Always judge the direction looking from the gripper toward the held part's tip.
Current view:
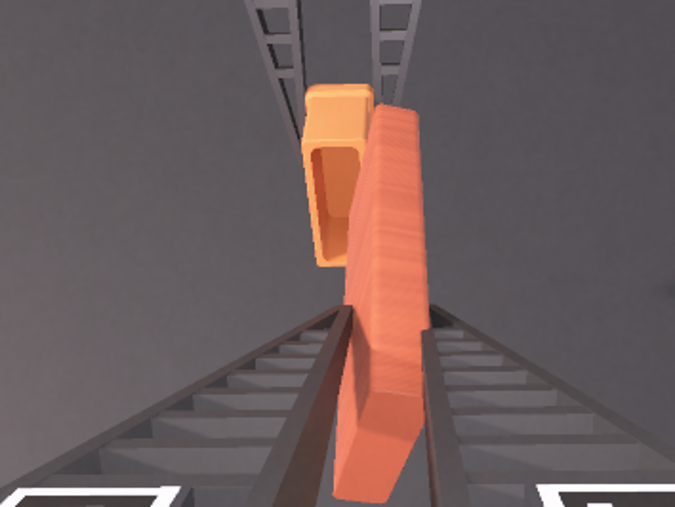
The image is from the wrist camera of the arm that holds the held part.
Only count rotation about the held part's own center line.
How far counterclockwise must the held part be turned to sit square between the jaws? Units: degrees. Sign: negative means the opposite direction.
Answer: 15
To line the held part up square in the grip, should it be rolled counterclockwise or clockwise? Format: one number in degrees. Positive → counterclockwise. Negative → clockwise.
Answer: 15
